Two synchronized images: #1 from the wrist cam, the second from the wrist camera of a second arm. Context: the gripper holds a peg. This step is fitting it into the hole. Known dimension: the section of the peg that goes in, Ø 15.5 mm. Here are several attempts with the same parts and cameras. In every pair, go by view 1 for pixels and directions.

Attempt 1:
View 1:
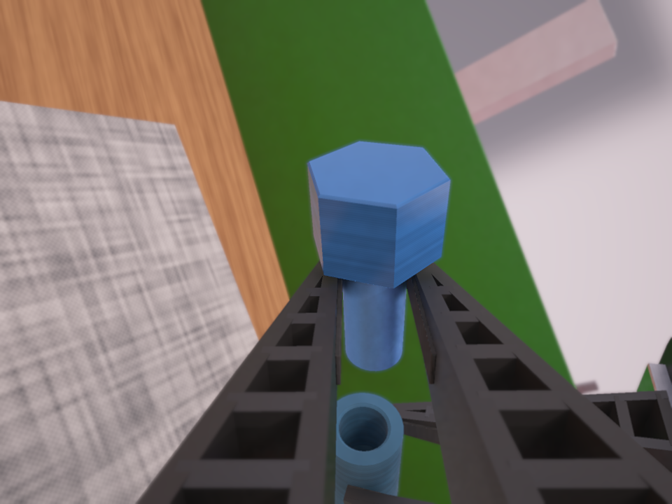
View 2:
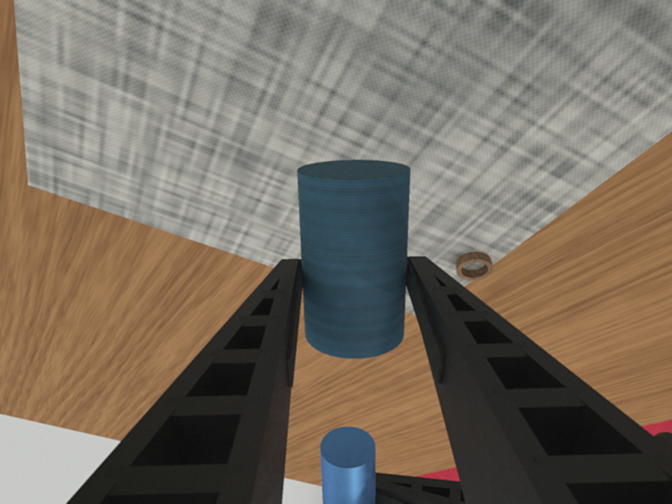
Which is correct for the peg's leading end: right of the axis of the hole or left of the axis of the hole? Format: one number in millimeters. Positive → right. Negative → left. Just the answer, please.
+3
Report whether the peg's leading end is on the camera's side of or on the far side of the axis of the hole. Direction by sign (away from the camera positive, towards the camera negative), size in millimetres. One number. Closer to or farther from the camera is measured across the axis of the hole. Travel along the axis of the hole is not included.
+1
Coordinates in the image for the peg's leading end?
[373, 348]

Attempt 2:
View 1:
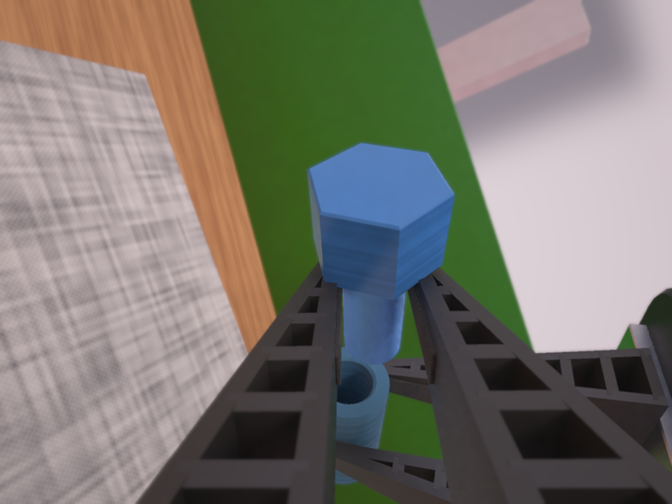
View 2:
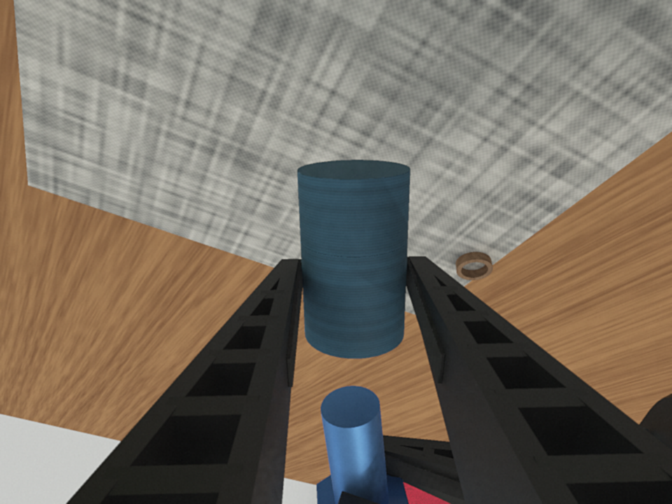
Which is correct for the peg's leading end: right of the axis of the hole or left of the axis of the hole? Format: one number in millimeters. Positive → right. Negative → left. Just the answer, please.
+6
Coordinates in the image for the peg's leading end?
[372, 340]

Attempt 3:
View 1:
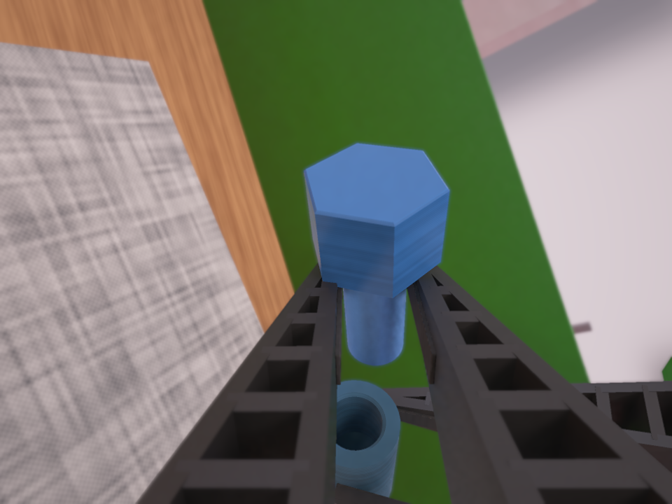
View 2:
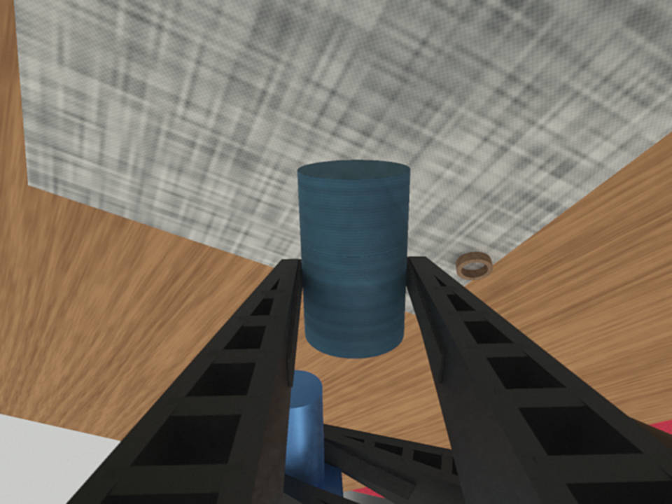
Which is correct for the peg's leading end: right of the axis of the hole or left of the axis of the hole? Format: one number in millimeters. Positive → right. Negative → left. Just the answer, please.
+5
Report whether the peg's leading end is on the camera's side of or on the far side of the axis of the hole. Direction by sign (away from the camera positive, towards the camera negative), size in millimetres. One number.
+16
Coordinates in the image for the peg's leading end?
[375, 341]

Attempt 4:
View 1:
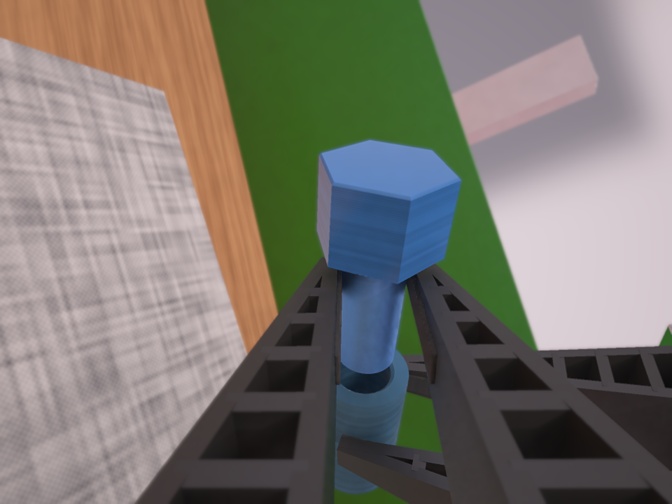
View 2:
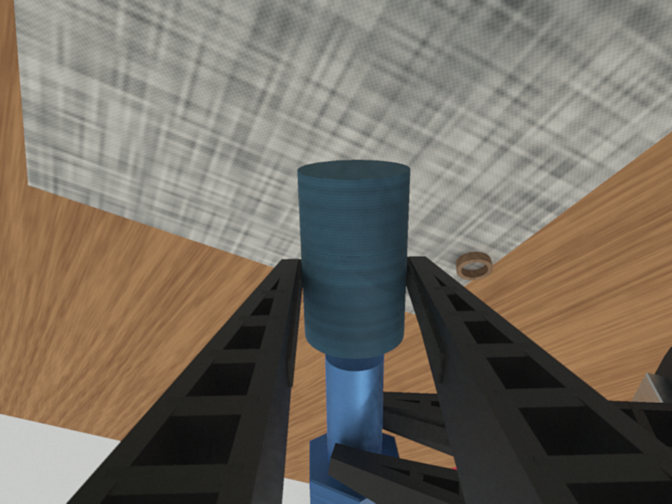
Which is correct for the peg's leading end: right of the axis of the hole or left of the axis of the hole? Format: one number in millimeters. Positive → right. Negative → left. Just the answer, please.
0
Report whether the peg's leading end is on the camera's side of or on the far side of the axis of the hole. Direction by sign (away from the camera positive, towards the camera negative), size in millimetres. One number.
0
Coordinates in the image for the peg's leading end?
[365, 351]

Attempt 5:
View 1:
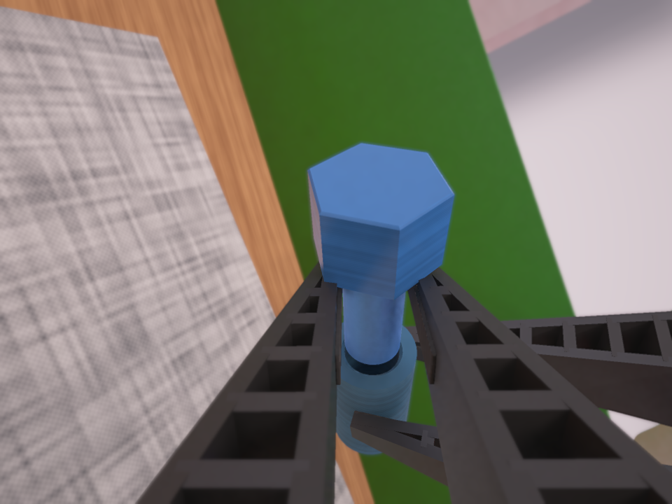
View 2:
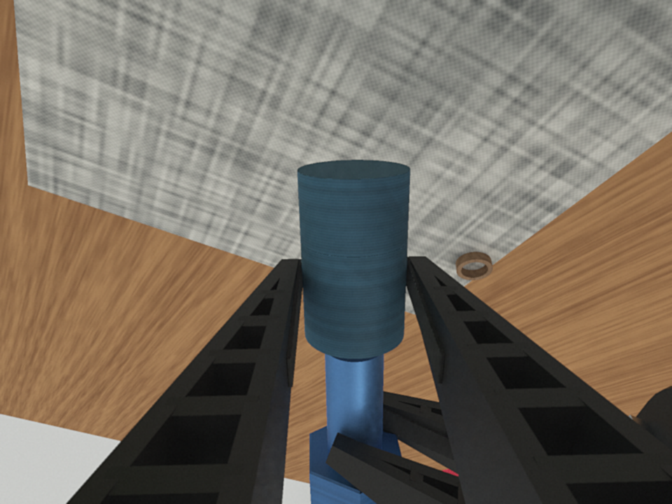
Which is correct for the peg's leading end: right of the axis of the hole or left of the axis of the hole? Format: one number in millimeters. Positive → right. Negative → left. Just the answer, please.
0
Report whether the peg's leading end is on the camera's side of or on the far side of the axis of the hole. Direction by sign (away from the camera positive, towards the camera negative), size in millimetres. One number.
0
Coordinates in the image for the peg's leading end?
[372, 340]
